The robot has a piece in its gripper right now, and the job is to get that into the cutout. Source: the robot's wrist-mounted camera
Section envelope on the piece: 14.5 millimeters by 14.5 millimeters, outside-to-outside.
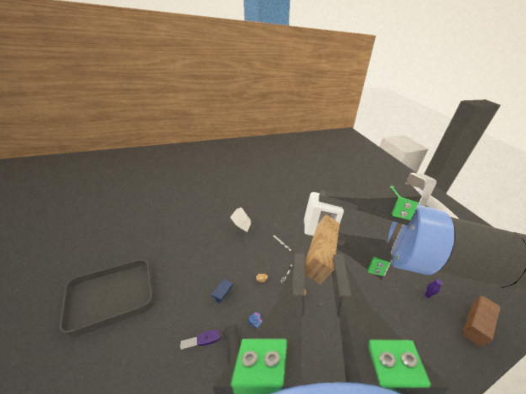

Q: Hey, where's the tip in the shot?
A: (327, 224)
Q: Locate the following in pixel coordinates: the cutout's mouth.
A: (327, 219)
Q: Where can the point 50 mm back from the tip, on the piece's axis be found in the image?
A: (321, 255)
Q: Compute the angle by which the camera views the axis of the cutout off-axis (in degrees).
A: 27.7 deg
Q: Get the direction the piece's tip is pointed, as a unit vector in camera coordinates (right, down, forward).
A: [0.16, -0.42, 0.89]
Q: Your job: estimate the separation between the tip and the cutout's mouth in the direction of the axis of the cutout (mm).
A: 10 mm
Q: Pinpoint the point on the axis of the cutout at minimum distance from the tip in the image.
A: (328, 224)
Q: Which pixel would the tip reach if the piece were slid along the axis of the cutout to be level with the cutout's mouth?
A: (326, 219)
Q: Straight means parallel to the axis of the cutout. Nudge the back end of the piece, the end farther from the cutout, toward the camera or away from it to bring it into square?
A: Away from it
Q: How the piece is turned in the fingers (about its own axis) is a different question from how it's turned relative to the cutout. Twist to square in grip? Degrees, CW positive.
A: -30.2°
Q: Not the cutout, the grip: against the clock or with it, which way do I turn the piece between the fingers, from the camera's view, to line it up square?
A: against
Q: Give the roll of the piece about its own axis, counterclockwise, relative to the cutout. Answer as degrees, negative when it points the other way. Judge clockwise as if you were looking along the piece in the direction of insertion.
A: -18.6
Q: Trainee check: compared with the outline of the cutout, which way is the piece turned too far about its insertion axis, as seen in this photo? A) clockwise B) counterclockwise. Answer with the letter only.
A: A
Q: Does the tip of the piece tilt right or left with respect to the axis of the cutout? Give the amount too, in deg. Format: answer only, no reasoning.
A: Right, 10.1 deg
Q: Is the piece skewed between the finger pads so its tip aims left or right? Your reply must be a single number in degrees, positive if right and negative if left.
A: 10.4
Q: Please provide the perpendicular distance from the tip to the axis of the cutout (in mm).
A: 0 mm
